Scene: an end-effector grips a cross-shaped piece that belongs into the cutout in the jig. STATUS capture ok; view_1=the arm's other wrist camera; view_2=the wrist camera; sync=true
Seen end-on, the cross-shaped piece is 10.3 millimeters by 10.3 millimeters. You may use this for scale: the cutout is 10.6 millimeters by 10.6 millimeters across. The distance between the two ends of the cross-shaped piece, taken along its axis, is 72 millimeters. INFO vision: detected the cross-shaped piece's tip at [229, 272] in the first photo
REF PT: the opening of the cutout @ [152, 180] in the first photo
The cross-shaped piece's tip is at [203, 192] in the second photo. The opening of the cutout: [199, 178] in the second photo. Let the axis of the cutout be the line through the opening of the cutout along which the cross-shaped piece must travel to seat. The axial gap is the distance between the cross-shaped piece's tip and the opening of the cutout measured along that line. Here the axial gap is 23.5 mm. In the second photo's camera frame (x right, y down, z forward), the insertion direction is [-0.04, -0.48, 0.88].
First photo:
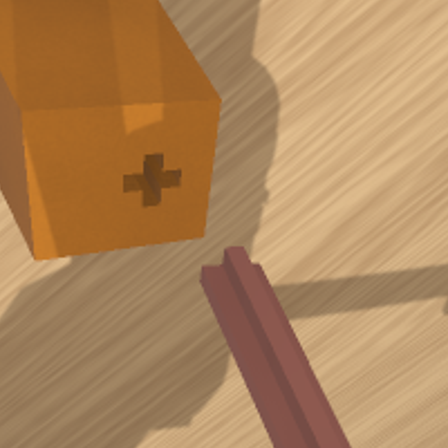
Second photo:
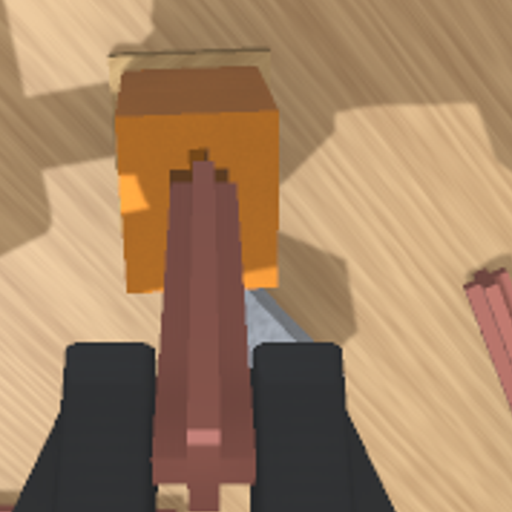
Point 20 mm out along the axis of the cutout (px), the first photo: [198, 261]
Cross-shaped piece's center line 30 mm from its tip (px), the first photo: [292, 405]
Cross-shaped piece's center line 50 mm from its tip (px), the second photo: [203, 357]
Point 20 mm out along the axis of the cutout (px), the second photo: [203, 212]
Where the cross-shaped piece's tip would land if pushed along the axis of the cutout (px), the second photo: [198, 154]
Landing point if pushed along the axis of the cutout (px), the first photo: [175, 178]
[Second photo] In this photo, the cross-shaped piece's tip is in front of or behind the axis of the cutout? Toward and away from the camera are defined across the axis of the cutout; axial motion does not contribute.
In front
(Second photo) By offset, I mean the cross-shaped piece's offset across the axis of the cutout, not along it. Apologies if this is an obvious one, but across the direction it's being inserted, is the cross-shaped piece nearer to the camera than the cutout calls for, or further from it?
nearer
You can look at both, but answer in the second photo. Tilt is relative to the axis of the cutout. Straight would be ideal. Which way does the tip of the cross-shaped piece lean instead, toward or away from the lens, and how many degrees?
Toward the lens, 6°
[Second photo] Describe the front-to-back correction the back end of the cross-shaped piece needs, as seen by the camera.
Leaning toward the camera
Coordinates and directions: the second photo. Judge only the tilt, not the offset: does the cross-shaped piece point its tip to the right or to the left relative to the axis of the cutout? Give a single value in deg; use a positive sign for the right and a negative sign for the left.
3
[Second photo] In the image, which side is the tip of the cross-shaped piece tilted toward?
Right
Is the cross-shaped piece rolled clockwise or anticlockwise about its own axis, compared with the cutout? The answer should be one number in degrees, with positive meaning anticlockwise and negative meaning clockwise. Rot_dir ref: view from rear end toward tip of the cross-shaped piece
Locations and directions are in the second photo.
-2
